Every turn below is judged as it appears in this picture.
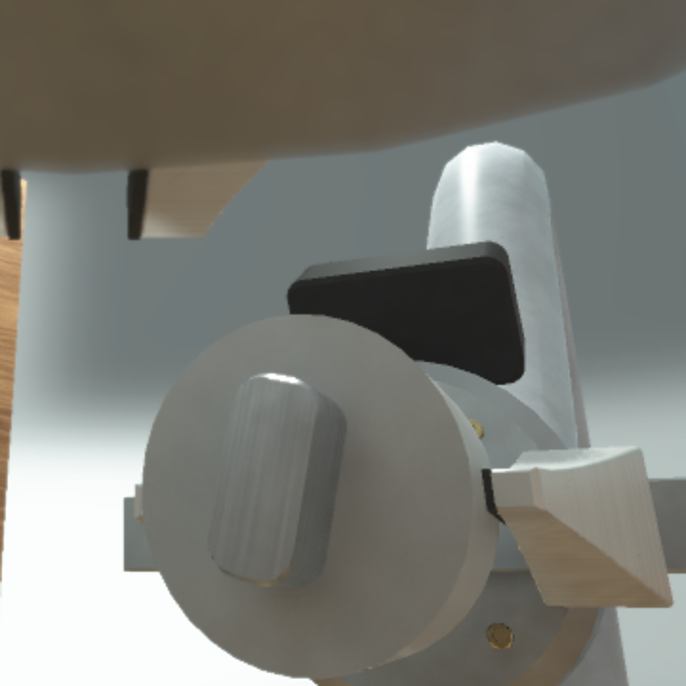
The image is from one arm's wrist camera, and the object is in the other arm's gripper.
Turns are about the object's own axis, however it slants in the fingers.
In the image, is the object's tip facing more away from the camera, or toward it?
toward
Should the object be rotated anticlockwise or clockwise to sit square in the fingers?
anticlockwise
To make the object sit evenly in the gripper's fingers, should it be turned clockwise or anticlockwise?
anticlockwise
